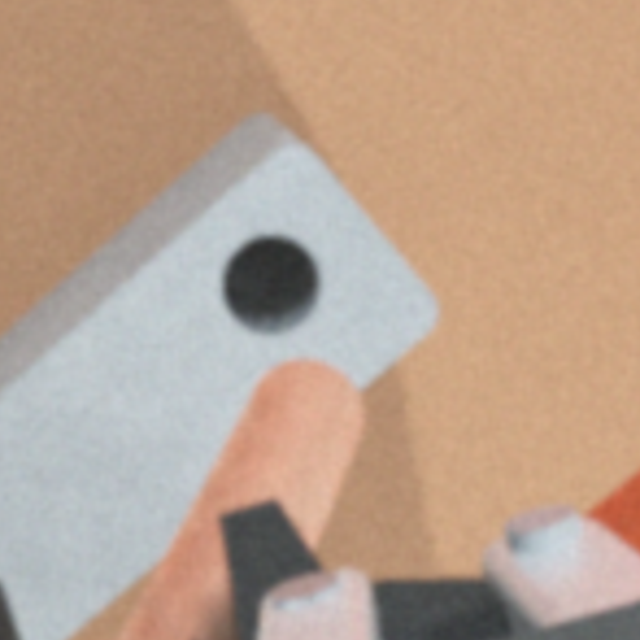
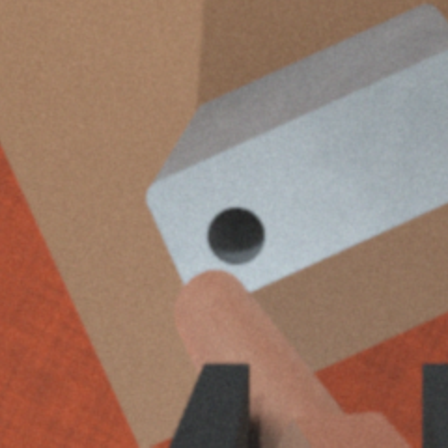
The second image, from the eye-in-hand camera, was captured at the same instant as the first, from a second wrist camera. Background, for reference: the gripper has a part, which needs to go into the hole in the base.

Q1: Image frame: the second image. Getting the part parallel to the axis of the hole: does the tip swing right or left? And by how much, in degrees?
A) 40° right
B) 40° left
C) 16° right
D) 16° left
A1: C
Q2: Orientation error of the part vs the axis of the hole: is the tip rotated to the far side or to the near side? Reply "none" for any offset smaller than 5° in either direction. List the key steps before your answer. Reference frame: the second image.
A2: Tip at (211, 308)
30 mm back along its center line: (257, 383)
If it were straight, that would be at (177, 426)
The difference has a component of 54.5 px to the near side
At about 8.14 px/mm, that's 54.5 / 8.14 = 6.7 mm
Its back end leans asin(6.7 / 30) = 13° that way, so its tip points to the far side
So: Far side
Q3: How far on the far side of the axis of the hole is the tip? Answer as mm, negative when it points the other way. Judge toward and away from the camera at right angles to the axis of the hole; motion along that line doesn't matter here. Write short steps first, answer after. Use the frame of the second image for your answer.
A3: Tip at (211, 308), hole at (236, 236)
Gap along the axis ≈ 44.8 mm
Pushed straight in, it lands at (242, 204)
Its miss has a component of 32.1 px to the near side
Scale that way ≈ 4.86 px/mm
Offset = 32.1 / 4.86 = 6.6 mm
So: -6.6
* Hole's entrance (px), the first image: (271, 285)
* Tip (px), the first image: (306, 412)
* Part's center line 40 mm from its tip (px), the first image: (215, 606)
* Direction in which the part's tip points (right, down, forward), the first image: [0.26, -0.48, 0.84]
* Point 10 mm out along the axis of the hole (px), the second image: (230, 256)
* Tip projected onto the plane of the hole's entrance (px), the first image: (276, 339)
